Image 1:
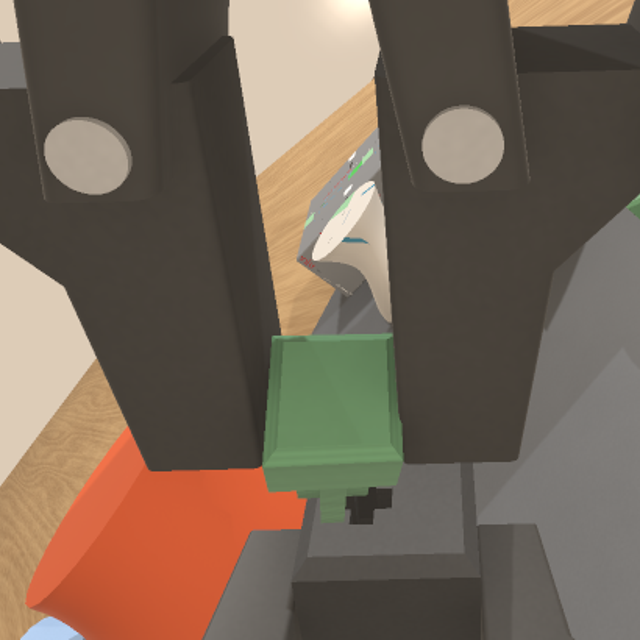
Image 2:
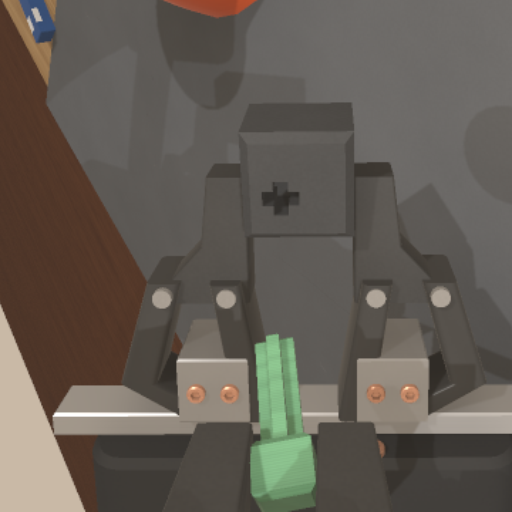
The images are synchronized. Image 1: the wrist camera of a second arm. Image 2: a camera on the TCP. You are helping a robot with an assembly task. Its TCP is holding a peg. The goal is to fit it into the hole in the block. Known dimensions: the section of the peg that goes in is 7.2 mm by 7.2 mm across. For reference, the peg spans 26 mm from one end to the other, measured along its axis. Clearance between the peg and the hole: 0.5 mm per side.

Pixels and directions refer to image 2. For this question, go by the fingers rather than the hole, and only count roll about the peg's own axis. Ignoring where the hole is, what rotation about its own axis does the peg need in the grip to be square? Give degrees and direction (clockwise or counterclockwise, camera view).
4° clockwise
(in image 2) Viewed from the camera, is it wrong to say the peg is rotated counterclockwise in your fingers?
No
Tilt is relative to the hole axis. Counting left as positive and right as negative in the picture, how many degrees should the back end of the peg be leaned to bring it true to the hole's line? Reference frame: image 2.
12°
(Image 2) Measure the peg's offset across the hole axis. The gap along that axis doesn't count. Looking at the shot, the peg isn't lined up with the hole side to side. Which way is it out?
Right
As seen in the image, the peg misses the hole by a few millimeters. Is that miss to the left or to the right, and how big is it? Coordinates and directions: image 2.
To the right, 3 mm
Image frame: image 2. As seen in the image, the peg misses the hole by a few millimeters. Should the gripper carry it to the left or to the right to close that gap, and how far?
To the left, 3 mm
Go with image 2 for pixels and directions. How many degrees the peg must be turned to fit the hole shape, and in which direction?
6° clockwise
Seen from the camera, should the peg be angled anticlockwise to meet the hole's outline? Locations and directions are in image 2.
No
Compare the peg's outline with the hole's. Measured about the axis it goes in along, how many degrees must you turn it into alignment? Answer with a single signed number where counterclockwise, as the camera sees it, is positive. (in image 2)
-6 degrees
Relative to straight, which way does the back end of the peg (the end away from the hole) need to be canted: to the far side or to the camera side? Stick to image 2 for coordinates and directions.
Camera side
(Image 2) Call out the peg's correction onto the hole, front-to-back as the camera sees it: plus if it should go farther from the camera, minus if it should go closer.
-17 mm
